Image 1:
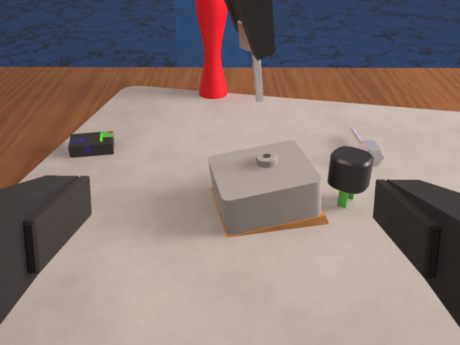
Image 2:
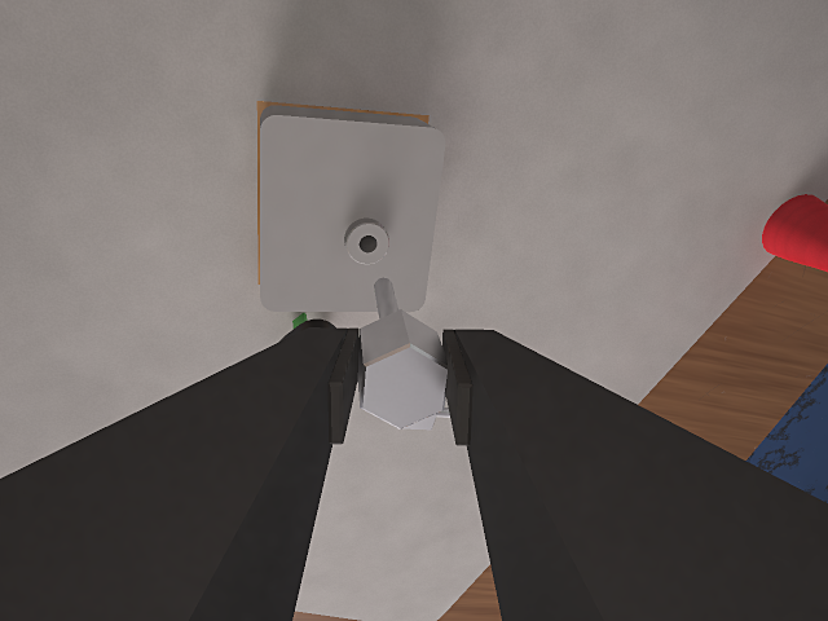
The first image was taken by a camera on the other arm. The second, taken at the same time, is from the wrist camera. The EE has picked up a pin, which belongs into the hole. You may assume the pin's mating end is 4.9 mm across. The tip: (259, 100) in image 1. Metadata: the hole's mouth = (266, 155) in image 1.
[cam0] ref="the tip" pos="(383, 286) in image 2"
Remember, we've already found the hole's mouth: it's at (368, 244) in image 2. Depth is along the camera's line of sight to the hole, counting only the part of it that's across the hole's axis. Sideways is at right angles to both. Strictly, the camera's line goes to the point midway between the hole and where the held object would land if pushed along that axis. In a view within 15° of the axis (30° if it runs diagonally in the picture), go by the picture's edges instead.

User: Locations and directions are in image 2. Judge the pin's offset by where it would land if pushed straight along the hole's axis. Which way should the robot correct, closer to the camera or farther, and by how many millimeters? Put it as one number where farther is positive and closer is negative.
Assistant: +4 mm

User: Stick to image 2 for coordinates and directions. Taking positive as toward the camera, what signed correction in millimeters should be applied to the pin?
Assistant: -4 mm

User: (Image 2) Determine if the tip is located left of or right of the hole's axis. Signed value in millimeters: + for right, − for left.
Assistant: -2

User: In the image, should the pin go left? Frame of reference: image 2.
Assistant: No

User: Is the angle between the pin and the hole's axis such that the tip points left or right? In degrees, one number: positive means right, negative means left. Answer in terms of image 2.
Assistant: 5

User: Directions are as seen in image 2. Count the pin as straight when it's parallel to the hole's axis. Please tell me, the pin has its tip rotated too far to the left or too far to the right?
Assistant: Too far to the right.

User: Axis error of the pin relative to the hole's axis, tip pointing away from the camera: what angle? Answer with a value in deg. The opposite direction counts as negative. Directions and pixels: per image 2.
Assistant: 5

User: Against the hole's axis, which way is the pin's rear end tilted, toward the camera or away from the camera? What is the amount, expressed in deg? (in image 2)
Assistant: 5° toward

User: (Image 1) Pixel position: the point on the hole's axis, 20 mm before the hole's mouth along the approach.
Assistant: (264, 129)

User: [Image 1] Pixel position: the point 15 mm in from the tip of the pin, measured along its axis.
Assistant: (257, 78)

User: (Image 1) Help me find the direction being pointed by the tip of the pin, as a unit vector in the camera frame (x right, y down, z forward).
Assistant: [0.10, 0.77, 0.63]

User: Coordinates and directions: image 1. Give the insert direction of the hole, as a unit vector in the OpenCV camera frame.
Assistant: [0.10, 0.84, 0.53]

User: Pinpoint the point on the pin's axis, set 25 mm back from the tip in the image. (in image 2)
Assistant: (391, 326)

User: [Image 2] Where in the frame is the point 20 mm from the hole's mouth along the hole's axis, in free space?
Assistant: (379, 265)

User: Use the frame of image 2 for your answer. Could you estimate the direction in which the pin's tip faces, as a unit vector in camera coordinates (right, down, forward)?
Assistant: [-0.10, -0.41, 0.91]

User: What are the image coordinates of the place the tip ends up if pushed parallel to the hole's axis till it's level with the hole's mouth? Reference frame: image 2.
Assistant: (359, 236)

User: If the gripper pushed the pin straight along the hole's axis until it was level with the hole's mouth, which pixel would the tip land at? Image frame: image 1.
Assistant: (264, 158)
